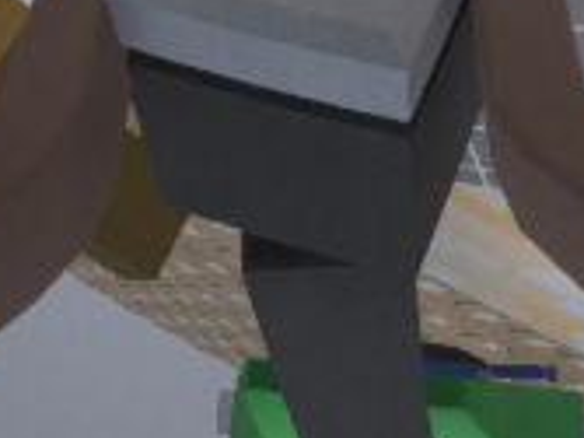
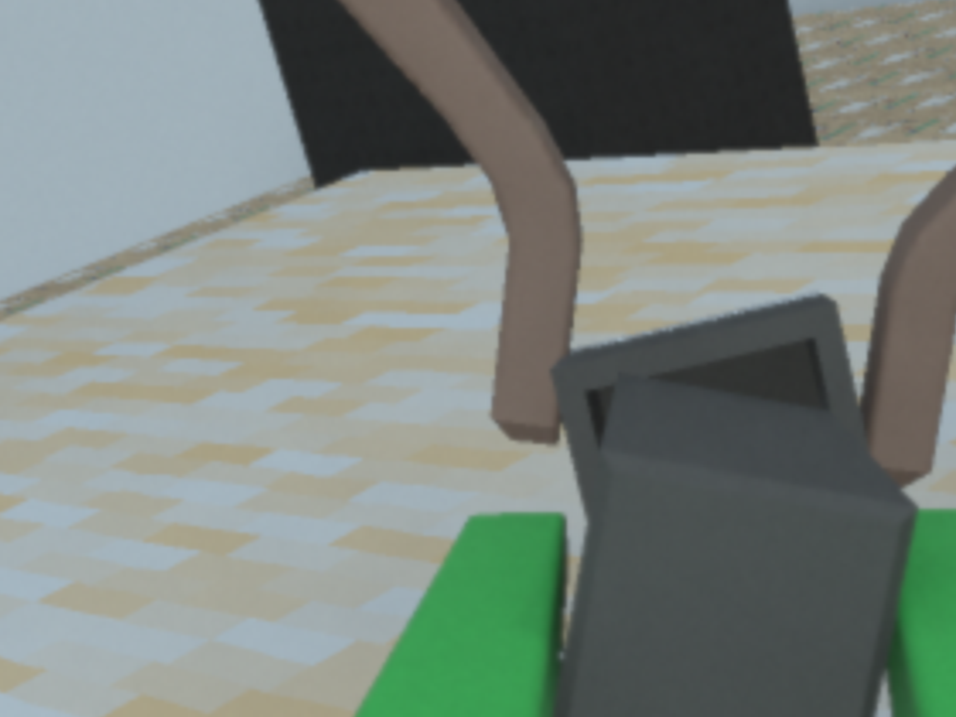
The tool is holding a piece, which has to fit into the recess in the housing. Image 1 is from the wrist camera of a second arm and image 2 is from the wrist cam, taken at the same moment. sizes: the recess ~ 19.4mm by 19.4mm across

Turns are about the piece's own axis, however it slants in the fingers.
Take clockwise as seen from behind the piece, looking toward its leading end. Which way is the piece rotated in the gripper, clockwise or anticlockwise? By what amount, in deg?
Clockwise, 11°
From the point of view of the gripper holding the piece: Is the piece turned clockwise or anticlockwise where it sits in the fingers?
Clockwise
